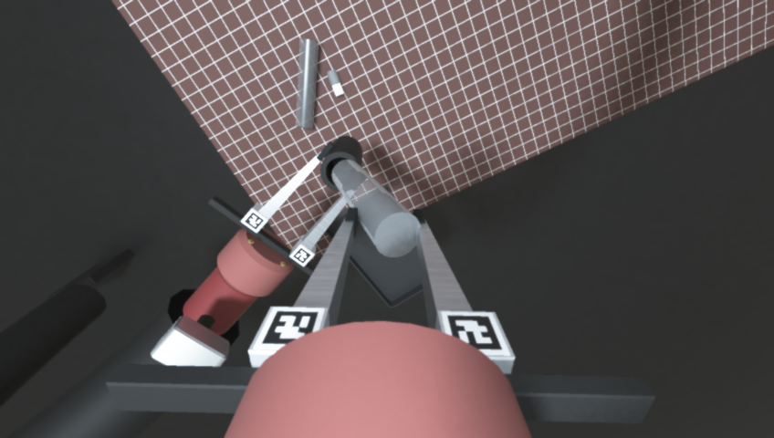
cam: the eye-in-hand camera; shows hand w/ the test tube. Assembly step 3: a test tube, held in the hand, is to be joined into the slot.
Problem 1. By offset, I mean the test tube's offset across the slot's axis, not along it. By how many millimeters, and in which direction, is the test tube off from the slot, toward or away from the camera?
3.1 mm toward the camera

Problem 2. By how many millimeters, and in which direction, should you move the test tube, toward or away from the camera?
3.1 mm away from the camera

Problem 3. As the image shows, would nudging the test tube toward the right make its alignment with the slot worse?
Yes

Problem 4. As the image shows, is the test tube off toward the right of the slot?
Yes

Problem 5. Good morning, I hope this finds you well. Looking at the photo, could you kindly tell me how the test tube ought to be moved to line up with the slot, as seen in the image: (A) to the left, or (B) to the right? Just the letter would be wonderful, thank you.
A

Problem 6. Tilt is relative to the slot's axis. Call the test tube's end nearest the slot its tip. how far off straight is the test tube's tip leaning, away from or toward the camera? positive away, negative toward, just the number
+5°

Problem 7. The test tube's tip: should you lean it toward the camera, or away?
toward

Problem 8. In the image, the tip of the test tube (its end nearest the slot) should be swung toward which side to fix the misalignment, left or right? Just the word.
right
